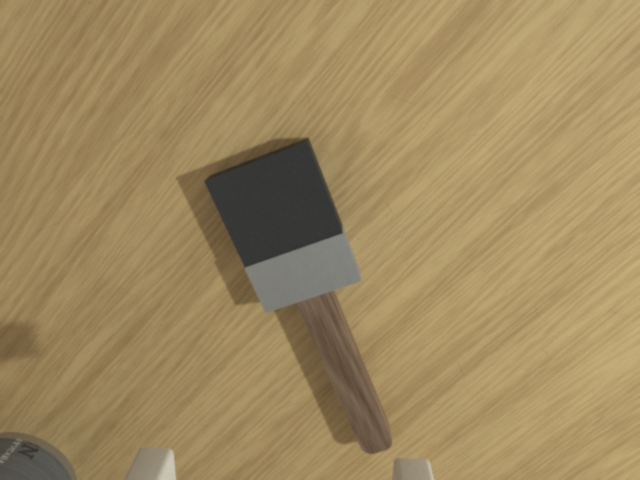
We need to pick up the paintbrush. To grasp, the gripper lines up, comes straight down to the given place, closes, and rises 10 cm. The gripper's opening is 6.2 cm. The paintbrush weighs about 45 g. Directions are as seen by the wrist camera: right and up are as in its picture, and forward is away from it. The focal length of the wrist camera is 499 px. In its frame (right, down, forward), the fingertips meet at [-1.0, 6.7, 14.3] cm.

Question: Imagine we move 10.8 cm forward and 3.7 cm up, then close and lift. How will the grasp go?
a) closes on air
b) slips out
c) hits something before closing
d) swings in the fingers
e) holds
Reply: e

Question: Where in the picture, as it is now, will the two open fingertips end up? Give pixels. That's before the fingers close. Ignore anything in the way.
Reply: [236, 297] and [360, 301]

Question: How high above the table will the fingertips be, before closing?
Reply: 0.7 cm

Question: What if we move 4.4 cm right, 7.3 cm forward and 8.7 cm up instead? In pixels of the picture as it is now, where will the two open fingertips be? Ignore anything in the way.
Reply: [325, 191] and [468, 196]

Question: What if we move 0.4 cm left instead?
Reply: [161, 469] and [377, 479]
